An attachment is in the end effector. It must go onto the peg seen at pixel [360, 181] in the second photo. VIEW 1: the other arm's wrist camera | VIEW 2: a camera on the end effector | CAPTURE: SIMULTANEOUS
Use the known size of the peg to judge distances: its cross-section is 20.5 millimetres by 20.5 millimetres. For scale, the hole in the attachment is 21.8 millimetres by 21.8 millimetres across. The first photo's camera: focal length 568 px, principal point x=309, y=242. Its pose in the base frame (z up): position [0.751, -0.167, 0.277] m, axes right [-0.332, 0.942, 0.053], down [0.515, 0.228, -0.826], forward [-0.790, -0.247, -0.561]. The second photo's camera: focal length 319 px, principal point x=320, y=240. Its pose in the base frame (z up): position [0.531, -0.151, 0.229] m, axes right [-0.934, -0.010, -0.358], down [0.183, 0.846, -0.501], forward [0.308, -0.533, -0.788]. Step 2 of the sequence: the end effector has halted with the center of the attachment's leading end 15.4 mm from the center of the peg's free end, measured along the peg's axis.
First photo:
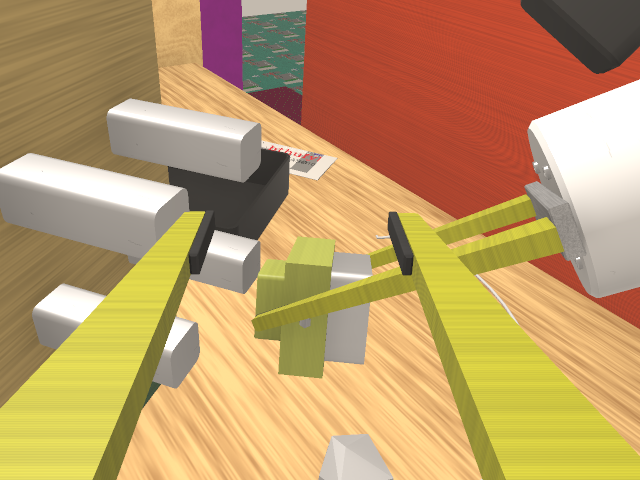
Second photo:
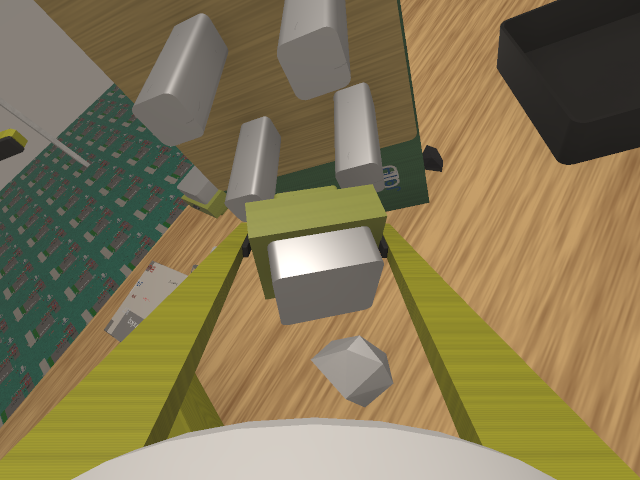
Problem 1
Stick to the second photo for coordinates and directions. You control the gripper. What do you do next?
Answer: Swing the attachment's back end 13° left and 5° away from the camera, pivoting on its leading end. Roll it 22° counterclockwise, as seen from its back end. Move the attachment 26 mm right and 2 mm toward the camera. Then push it straight on.
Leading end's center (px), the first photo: x=261, y=297
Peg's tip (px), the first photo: x=251, y=267
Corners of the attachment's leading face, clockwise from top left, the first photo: x=267, y=257, x=264, y=317, x=253, y=339, x=257, y=274
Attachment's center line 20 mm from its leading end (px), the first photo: x=308, y=301
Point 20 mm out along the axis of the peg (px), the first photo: x=291, y=277
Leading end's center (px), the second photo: x=306, y=211
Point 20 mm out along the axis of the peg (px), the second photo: x=363, y=215
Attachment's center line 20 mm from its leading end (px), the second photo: x=315, y=245
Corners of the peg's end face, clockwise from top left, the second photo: x=333, y=172, x=377, y=161, x=386, y=190, x=346, y=199
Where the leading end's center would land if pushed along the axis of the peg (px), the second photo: x=307, y=185
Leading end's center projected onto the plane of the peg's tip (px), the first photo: x=227, y=288

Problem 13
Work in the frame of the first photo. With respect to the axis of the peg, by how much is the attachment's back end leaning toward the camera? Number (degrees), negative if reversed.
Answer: -10

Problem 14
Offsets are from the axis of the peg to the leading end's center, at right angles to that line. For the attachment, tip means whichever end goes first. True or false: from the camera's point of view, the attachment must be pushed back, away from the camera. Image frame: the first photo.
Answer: True

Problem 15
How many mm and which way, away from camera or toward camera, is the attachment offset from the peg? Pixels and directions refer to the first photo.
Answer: 23 mm toward the camera.
